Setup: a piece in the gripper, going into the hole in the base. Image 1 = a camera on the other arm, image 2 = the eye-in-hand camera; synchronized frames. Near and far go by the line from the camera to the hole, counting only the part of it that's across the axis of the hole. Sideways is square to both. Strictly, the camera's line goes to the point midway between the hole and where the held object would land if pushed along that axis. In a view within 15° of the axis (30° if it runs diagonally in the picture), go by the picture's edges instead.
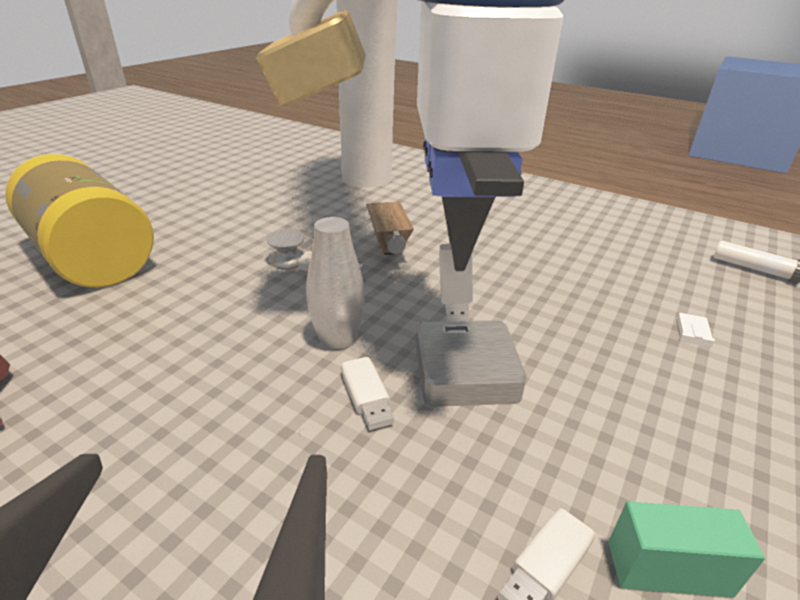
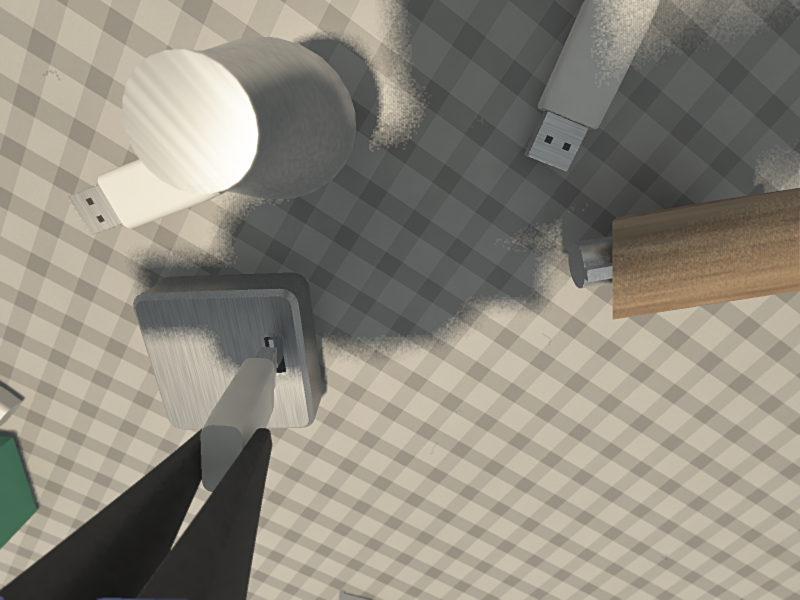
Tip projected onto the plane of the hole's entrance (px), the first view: (456, 329)
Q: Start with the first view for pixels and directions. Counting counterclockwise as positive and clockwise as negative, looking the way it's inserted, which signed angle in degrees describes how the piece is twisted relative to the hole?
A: -8°
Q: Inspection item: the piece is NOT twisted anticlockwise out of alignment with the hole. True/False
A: True
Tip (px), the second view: (268, 365)
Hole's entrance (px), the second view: (275, 355)
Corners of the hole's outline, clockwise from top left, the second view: (263, 337), (280, 336), (286, 372), (270, 372)
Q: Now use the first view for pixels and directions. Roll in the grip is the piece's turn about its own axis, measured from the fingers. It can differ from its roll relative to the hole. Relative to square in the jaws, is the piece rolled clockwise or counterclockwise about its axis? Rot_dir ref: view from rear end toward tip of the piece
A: Clockwise
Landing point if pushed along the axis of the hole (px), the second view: (275, 355)
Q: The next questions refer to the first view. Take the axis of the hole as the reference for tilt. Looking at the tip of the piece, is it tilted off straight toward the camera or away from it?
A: Toward
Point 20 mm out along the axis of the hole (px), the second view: (253, 393)
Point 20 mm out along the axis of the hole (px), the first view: (459, 298)
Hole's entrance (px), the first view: (456, 329)
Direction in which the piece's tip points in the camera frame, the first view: [0.08, 0.87, 0.49]
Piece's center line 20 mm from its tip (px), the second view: (251, 401)
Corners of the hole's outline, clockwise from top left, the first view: (444, 326), (467, 326), (468, 331), (445, 332)
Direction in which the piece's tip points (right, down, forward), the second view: [-0.07, -0.29, 0.95]
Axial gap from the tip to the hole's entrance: 6.2 mm
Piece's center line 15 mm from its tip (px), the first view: (456, 295)
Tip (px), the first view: (457, 319)
